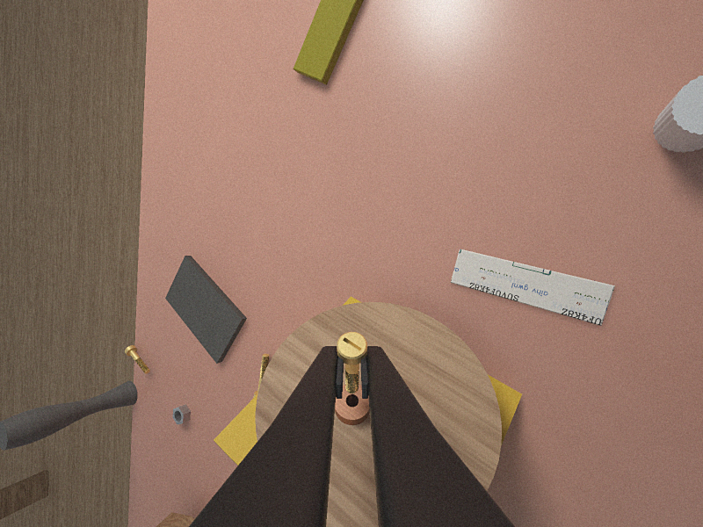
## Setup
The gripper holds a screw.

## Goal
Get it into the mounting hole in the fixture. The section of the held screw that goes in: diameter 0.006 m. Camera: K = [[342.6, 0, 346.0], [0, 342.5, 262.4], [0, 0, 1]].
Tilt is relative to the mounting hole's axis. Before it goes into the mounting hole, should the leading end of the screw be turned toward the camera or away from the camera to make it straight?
toward
